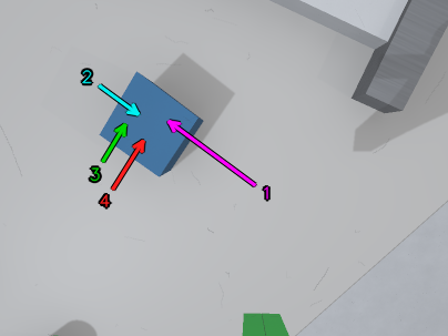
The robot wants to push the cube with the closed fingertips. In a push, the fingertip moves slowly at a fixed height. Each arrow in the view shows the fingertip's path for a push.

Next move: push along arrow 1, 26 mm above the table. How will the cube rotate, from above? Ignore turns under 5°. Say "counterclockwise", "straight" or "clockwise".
counterclockwise

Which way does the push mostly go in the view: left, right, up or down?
left

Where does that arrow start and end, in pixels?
From (254, 184) to (169, 122)
